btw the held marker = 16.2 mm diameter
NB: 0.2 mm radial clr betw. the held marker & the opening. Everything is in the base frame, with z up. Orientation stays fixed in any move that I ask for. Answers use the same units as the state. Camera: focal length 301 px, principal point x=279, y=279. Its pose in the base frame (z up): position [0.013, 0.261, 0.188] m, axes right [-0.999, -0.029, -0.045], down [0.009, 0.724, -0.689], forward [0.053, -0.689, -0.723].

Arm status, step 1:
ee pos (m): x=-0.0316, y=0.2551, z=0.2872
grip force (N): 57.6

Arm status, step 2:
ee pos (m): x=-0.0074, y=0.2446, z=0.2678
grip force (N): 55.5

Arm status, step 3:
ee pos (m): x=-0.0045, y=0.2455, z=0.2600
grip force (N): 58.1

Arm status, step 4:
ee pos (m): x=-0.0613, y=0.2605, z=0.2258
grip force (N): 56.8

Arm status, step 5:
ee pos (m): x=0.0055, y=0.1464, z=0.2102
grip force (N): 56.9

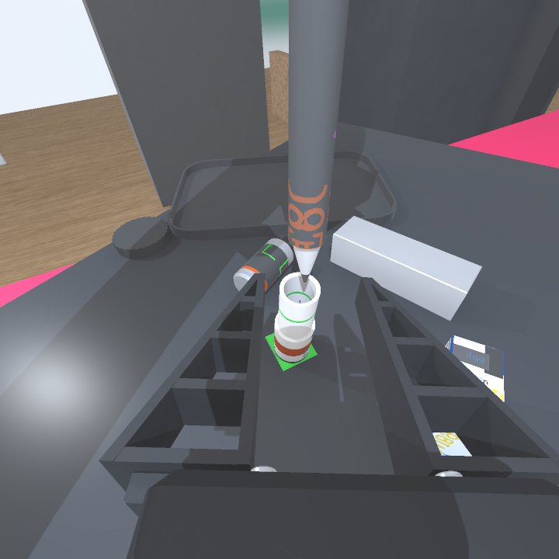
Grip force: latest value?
56.9 N

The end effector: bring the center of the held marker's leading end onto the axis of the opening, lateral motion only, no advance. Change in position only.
x=0.0018, y=0.0001, z=0.0001
